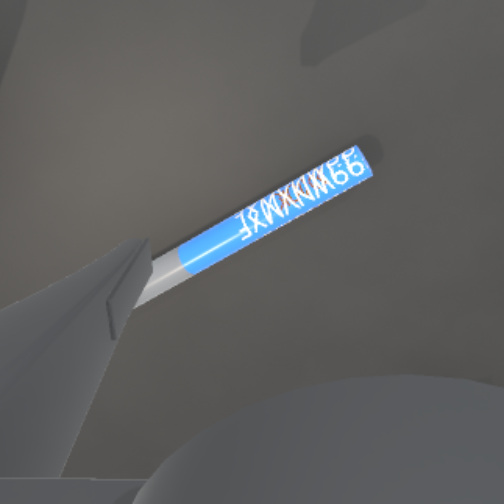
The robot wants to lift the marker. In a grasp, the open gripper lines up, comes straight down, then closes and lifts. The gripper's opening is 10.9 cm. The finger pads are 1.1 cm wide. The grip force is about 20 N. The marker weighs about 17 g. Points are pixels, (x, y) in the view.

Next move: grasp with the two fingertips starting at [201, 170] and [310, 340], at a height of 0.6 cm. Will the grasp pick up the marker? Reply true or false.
true
